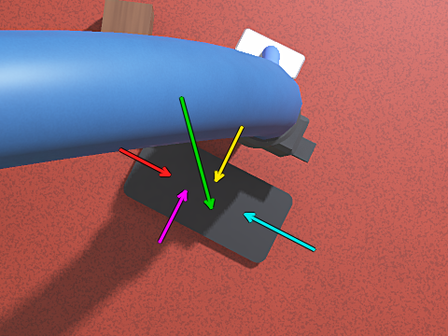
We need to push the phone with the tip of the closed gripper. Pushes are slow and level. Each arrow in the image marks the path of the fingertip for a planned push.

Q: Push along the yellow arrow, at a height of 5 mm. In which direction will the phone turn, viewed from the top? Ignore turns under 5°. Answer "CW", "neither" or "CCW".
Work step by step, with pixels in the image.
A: The push goes from (241, 127) to (216, 180).
In the image, it goes mostly down.
The center of mass is at (207, 194).
The push's line passes through the center of mass.
Pushing down, through the center of mass, slides it with almost no turn.
Answer: neither
